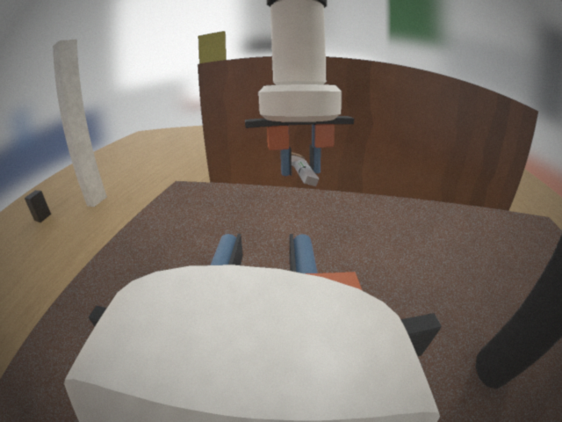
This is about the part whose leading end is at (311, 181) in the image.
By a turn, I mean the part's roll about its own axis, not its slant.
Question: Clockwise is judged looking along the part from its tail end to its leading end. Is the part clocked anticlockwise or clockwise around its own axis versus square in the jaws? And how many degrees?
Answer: anticlockwise, 20 degrees
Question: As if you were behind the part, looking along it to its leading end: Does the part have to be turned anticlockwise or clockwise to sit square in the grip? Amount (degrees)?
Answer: clockwise, 20 degrees
